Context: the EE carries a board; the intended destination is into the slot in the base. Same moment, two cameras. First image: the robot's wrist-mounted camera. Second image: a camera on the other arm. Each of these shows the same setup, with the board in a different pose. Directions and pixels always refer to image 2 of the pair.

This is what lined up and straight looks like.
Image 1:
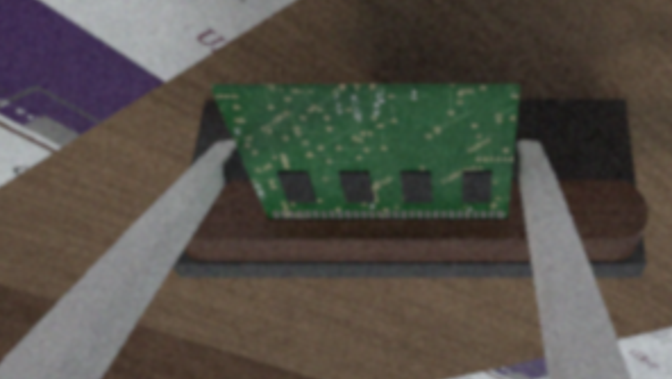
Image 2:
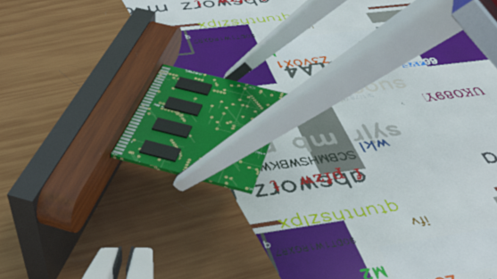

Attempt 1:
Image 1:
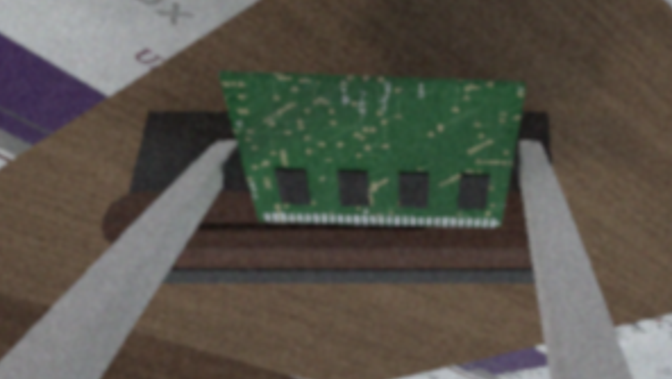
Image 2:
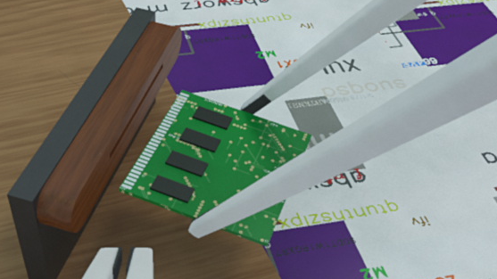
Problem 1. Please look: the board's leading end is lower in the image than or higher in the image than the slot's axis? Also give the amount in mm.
Lower, 9.8 mm
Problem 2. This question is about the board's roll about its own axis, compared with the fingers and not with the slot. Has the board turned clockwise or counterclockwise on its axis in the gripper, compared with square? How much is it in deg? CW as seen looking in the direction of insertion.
0 degrees
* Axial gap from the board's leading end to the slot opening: 13.4 mm

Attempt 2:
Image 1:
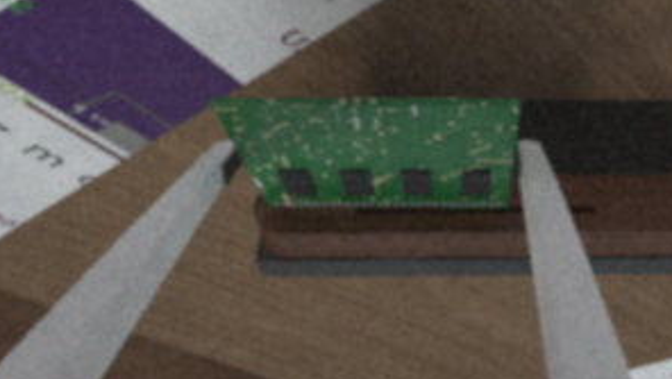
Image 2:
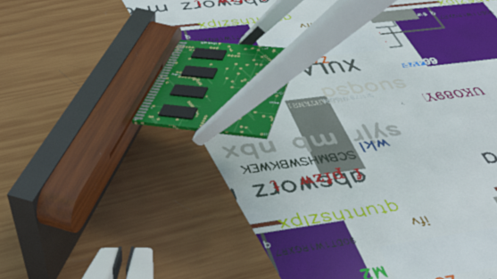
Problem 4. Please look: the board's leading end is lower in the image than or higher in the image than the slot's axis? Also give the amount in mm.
Higher, 13.4 mm
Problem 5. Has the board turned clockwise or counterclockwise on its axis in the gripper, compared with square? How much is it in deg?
0 degrees
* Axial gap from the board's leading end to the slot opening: 0.5 mm

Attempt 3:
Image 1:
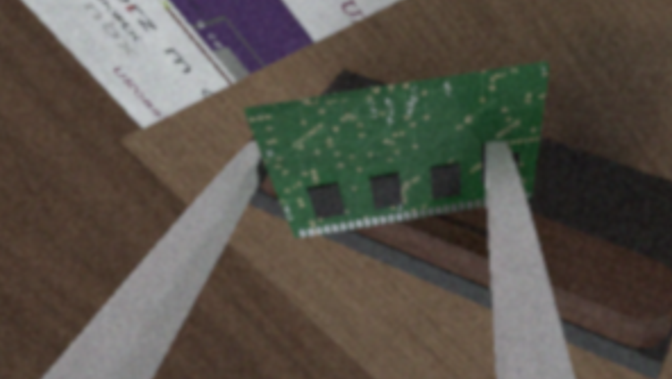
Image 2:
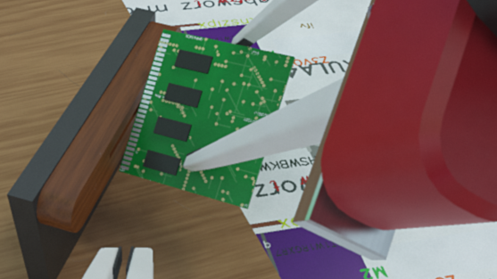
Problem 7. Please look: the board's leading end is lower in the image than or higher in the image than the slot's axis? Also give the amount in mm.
Higher, 3.1 mm
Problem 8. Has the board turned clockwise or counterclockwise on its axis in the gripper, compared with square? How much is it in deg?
Counterclockwise, 11 degrees
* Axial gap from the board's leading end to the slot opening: 1.3 mm
